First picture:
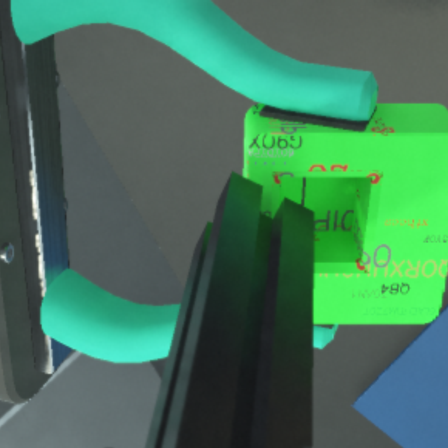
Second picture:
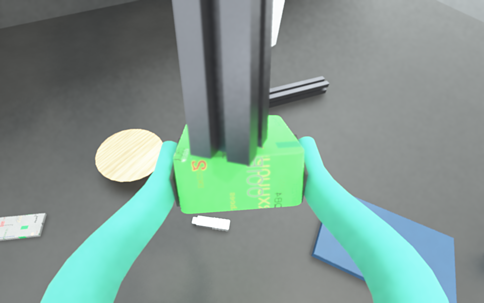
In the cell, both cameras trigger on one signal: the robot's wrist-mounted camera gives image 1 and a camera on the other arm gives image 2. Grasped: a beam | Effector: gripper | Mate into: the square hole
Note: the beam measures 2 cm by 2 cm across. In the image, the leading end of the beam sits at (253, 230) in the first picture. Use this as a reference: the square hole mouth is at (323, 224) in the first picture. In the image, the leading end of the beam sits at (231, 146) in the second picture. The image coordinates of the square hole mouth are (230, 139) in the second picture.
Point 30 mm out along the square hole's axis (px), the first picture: (339, 286)
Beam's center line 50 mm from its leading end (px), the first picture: (236, 352)
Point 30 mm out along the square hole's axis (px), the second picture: (225, 59)
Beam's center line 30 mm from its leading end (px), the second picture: (228, 52)
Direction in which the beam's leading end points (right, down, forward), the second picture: [0.01, 0.88, 0.48]
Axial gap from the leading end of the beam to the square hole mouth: 3 mm
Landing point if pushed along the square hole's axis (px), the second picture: (231, 155)
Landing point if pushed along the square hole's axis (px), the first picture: (252, 224)
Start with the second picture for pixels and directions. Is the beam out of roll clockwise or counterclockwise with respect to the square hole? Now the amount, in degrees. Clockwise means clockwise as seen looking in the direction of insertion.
Clockwise, 24°
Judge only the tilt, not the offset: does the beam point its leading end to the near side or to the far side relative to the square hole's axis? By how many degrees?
Far side, 6°
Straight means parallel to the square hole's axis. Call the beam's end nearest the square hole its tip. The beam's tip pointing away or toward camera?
away
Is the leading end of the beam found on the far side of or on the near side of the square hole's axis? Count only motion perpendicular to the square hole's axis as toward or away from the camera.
Near side
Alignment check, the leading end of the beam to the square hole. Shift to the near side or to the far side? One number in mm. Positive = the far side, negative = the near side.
+16
